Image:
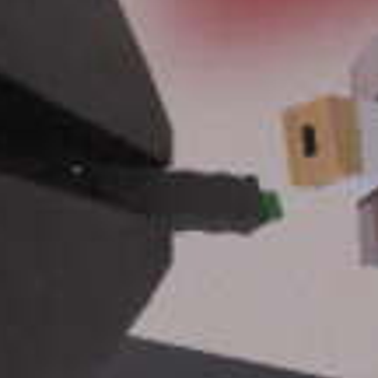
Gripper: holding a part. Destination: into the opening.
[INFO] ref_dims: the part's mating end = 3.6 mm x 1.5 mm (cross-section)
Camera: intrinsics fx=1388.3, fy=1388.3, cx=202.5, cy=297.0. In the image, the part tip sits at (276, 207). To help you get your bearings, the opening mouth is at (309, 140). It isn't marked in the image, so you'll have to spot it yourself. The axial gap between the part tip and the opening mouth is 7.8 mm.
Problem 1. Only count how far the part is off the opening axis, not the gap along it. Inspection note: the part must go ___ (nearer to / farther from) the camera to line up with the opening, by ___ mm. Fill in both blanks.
Farther from, 2.4 mm
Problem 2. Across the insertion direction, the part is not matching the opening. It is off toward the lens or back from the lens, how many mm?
Toward the lens, 2.4 mm.
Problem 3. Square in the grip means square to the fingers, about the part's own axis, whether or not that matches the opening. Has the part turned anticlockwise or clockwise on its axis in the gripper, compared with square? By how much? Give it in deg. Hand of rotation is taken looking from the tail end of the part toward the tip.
Unclear from this view: probably between 4° clockwise and 35° anticlockwise. I'd look again from closer, or from another side.
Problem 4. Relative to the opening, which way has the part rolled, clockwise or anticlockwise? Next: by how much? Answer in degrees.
Hard to tell from this view: somewhere between 13° clockwise and 25° anticlockwise. I'd look again from closer, or from another side.
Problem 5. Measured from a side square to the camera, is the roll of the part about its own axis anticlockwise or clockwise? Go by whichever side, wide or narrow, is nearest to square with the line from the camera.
Anticlockwise
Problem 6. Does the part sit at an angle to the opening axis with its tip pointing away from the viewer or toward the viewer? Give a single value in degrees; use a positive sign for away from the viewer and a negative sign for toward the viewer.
0
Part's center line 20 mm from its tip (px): (159, 199)
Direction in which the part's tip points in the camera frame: [0.71, 0.00, 0.71]
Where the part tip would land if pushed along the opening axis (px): (316, 209)
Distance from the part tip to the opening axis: 9.1 mm
